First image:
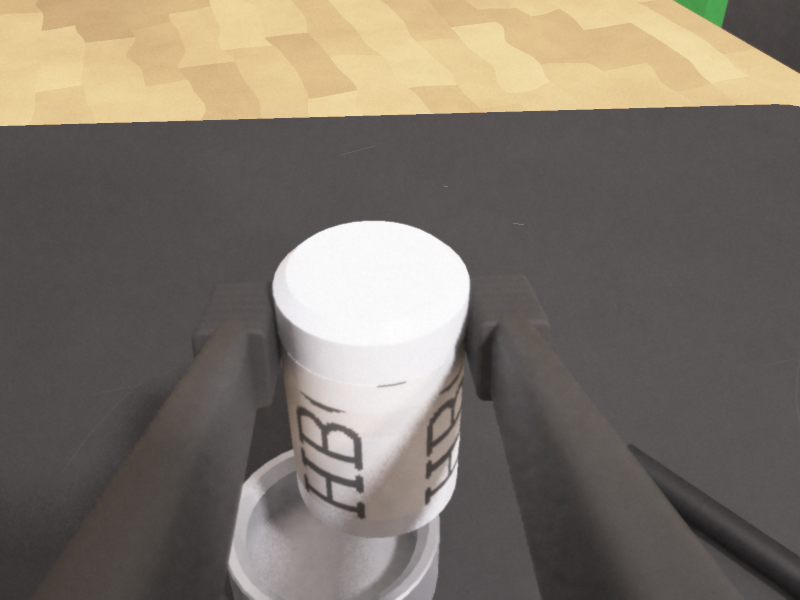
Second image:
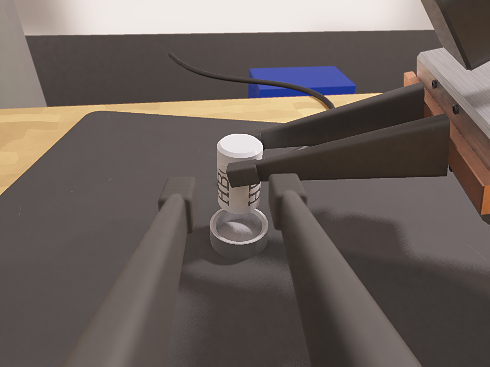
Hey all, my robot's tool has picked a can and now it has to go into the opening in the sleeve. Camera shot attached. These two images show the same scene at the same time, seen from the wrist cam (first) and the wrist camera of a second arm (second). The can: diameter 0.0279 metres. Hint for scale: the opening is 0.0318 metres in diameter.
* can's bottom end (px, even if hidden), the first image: (377, 477)
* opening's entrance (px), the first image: (331, 522)
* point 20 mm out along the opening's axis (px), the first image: (325, 450)
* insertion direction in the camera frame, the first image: [0.00, 0.77, 0.63]
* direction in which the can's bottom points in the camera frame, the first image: [0.00, 0.77, 0.63]
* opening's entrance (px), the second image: (239, 223)
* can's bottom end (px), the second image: (238, 202)
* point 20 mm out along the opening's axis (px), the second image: (239, 199)
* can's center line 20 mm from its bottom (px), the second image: (239, 178)
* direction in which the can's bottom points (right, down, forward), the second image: [-0.03, 0.81, 0.59]
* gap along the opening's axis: 10.6 mm
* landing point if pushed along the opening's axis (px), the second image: (238, 214)
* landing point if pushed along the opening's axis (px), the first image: (378, 513)
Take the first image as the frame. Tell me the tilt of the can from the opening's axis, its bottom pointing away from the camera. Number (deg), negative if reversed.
0
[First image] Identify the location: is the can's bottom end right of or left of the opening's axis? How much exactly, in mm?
8.7 mm right
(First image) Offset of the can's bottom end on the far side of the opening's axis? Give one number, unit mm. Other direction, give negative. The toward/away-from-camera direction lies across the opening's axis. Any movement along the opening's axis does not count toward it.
1.1
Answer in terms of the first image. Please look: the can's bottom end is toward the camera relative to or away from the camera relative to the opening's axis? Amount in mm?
1.1 mm away
